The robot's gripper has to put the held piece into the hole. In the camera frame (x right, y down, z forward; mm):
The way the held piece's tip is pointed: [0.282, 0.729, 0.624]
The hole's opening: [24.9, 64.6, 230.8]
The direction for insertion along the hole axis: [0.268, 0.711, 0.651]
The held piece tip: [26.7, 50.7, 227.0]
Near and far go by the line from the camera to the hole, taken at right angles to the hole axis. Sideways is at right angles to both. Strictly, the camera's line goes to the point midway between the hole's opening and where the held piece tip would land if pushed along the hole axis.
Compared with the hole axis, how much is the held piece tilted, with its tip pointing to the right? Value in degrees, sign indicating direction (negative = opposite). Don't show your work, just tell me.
0
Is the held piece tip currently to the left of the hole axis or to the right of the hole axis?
right
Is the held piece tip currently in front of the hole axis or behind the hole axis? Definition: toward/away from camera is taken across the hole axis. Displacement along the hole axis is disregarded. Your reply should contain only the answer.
behind
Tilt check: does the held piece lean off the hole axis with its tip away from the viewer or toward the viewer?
toward
